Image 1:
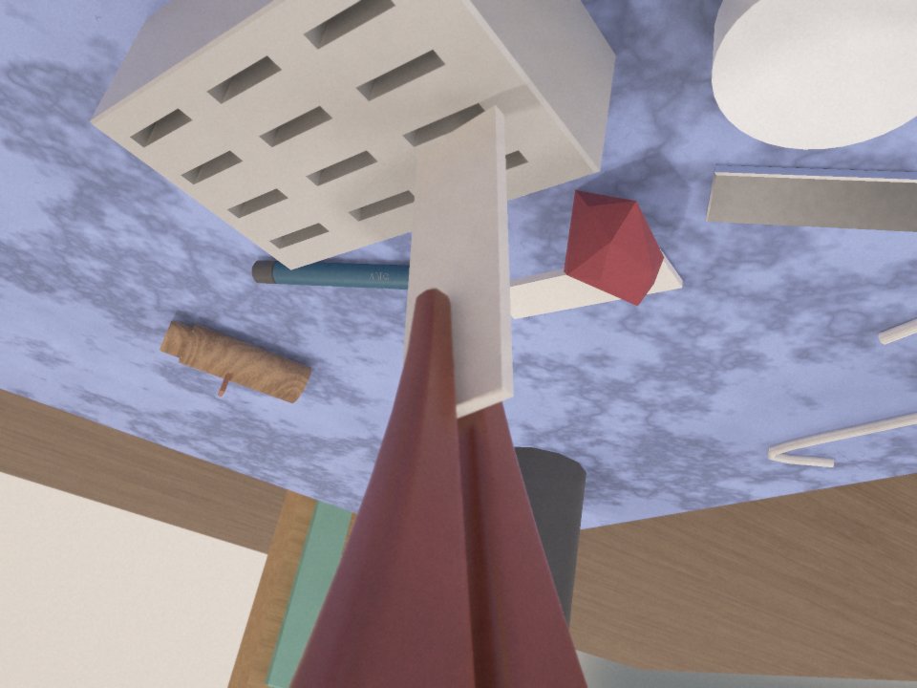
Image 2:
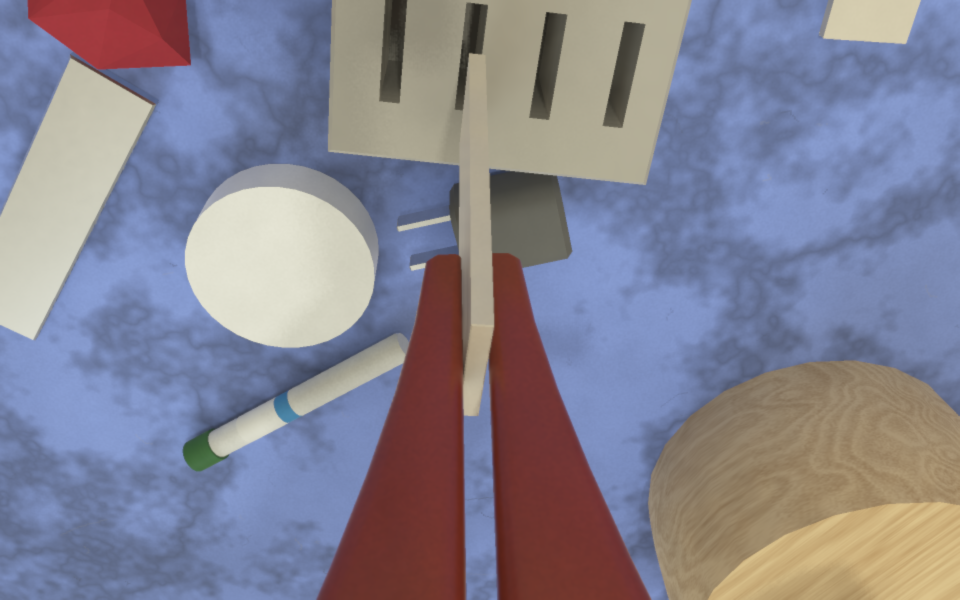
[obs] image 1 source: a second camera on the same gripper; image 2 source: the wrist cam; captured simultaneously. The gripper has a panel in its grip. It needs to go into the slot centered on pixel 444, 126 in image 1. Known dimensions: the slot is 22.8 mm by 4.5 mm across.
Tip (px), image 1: (459, 134)
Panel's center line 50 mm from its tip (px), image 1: (456, 307)
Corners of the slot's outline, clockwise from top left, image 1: (402, 135), (478, 102), (489, 116), (413, 147)
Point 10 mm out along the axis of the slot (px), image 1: (435, 158)
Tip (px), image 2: (472, 100)
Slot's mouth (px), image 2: (470, 58)
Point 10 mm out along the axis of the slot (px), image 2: (471, 74)
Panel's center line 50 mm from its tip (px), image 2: (473, 267)
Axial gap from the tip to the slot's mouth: 0.61 cm
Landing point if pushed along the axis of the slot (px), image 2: (471, 90)
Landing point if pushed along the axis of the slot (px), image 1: (464, 113)
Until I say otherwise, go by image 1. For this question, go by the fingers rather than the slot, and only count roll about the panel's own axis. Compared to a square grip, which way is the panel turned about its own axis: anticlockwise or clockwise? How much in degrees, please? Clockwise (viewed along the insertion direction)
Clockwise, 7°
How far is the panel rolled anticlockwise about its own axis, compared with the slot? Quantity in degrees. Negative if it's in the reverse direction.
1
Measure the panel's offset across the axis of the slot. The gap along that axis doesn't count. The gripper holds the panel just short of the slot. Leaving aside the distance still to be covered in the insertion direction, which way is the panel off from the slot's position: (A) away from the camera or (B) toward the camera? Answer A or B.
B
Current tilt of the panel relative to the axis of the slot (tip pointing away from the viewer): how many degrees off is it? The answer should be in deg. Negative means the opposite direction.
11
